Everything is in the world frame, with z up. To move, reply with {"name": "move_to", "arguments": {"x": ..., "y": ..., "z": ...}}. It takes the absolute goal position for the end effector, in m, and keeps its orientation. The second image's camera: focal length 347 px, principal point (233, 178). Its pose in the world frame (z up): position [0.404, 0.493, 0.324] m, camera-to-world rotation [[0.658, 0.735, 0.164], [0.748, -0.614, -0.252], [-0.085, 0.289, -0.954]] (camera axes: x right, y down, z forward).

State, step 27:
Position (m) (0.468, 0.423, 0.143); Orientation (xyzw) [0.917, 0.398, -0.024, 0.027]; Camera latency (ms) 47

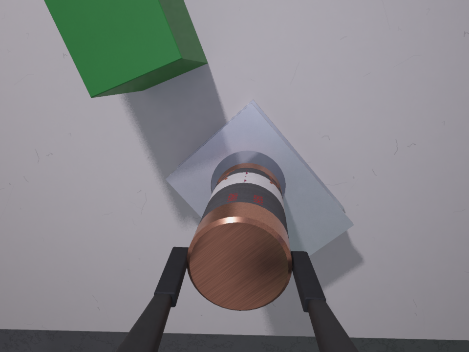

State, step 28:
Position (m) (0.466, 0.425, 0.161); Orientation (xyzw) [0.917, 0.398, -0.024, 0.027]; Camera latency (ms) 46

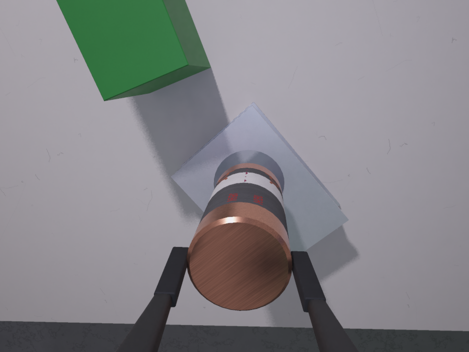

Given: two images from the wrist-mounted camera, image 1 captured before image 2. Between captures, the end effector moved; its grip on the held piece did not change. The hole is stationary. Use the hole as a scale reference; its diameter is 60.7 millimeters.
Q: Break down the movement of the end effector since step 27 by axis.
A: (-0.002, 0.002, 0.018)
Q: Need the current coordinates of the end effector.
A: (0.466, 0.425, 0.161)
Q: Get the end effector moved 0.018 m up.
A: {"name": "move_to", "arguments": {"x": 0.466, "y": 0.425, "z": 0.179}}
